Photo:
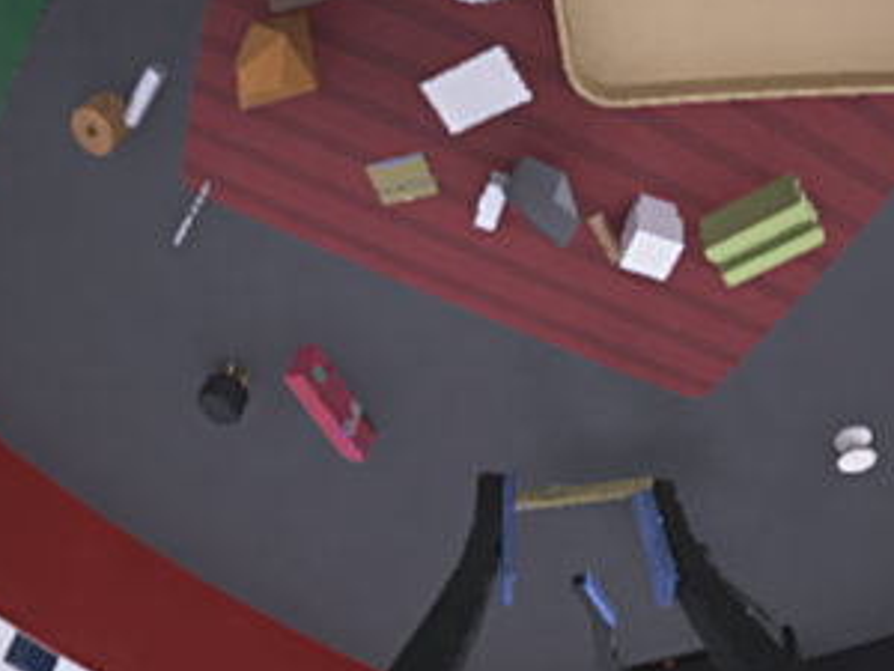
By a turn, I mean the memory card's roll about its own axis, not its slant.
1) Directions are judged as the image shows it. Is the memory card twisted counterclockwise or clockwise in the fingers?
Counterclockwise
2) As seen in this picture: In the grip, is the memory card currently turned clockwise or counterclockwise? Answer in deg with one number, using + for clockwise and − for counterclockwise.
-9.0
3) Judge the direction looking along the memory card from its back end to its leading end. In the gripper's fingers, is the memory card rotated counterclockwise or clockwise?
Counterclockwise
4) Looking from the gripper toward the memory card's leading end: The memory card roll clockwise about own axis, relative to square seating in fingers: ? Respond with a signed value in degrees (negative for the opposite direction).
-9.0
